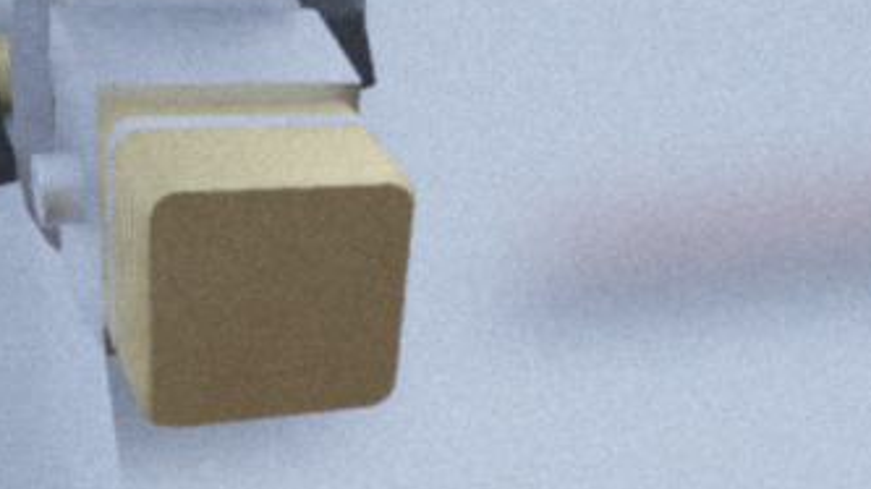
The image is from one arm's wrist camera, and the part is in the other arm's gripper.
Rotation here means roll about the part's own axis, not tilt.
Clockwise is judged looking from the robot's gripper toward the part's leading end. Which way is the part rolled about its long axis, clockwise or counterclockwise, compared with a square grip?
counterclockwise
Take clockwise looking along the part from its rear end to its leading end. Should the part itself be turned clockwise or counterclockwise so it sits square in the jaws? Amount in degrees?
clockwise, 14°
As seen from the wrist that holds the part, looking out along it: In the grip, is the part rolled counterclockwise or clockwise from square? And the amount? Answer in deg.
counterclockwise, 14°
